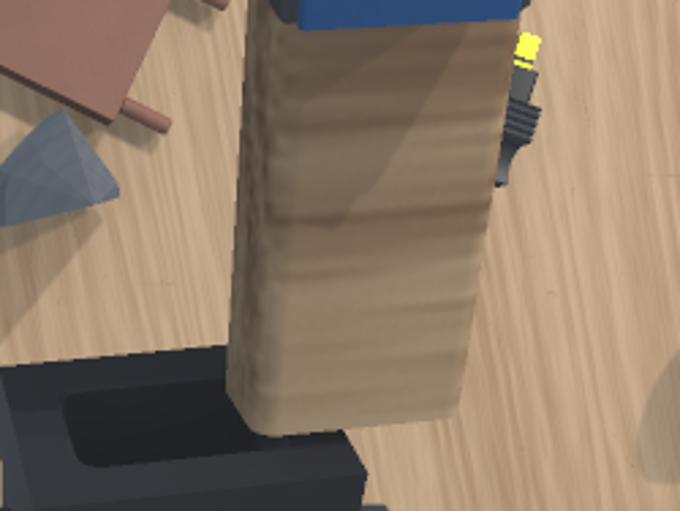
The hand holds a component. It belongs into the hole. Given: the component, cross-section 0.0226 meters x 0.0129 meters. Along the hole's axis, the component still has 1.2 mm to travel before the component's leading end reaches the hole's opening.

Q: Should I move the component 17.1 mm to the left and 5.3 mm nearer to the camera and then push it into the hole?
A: Not yet. Swing the component's back end 3° to the right and 9° nearer to the camera, pivoting on its tip. Then make that move, and slide it straight in.
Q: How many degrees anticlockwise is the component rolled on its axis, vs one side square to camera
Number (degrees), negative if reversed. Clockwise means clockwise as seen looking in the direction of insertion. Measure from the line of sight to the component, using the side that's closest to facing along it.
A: 23
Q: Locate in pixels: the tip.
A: (339, 398)
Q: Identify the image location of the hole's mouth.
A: (172, 416)
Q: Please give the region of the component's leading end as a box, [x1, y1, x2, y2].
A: [219, 363, 467, 438]
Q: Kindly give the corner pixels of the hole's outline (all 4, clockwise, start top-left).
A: (57, 391), (257, 371), (295, 444), (79, 466)
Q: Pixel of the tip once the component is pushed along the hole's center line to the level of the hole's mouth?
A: (337, 408)
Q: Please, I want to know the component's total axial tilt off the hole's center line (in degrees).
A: 9
